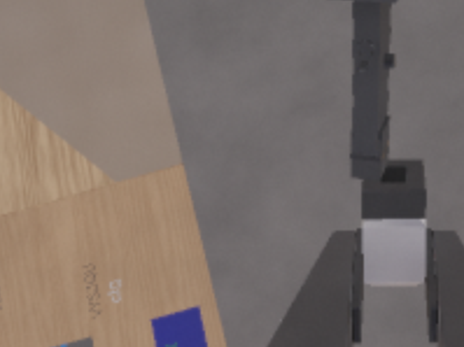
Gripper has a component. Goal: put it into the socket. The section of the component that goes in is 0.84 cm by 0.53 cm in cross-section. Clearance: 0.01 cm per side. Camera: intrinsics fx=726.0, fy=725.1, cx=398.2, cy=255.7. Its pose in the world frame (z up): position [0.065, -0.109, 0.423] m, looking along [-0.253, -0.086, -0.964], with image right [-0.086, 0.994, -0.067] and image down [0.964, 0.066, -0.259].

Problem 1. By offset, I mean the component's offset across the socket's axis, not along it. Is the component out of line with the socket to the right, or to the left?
left
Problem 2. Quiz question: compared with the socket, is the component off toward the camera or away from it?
Toward it
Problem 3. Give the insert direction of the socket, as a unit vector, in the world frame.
[0.70, 0.02, -0.71]
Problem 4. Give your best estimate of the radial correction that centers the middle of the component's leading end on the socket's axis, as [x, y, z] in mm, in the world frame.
[-17.2, 1.3, -17.1]
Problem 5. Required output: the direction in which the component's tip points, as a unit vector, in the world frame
[0.68, -0.03, -0.73]
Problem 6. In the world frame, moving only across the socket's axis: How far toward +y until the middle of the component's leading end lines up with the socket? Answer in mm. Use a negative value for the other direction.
1.3
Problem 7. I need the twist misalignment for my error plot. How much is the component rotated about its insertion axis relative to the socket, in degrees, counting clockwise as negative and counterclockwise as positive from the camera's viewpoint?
-9°
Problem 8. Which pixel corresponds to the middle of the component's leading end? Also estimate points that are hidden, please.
[369, 169]
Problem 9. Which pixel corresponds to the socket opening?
[393, 173]
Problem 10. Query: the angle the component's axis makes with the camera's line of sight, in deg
65°
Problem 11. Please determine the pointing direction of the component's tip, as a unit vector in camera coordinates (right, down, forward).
[-0.04, 0.85, 0.53]
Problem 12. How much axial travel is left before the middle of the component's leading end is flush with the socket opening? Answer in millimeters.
11.4 mm
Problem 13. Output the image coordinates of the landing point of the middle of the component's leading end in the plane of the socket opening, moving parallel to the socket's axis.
[371, 226]
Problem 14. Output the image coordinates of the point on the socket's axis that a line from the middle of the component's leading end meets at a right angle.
[393, 122]
